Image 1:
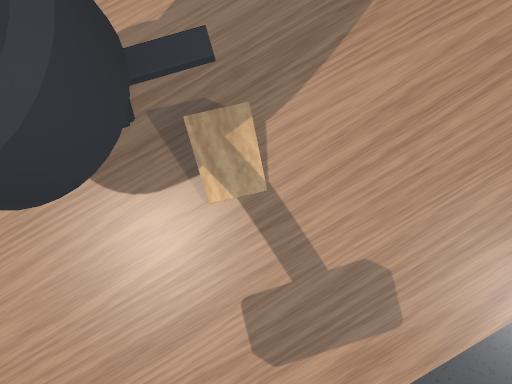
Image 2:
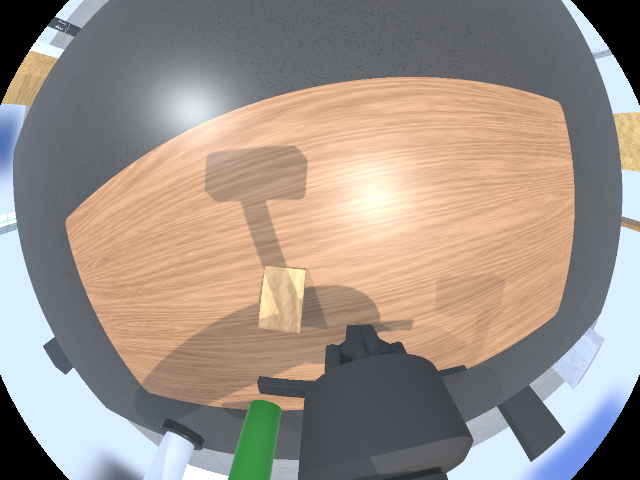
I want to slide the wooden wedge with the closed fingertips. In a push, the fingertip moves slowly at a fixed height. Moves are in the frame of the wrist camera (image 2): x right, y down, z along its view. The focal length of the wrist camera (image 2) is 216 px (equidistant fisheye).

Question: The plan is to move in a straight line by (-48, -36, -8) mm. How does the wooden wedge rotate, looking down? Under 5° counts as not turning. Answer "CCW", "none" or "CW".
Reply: CCW

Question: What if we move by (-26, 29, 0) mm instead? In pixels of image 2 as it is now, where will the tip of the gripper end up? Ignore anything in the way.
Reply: (322, 365)

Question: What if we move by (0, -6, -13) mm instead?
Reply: (362, 331)
